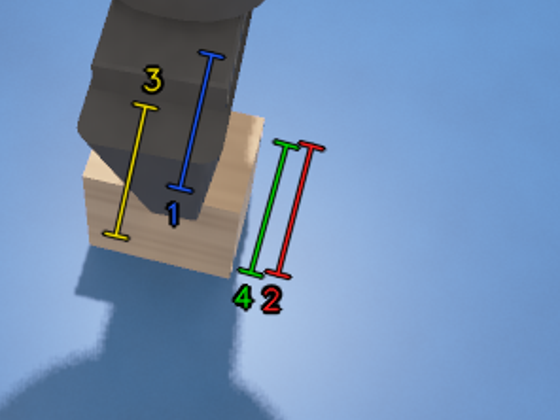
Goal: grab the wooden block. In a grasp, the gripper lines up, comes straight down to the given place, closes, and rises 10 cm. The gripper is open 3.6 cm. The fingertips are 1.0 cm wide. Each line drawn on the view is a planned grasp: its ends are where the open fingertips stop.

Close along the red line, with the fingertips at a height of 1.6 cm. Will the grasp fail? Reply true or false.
true
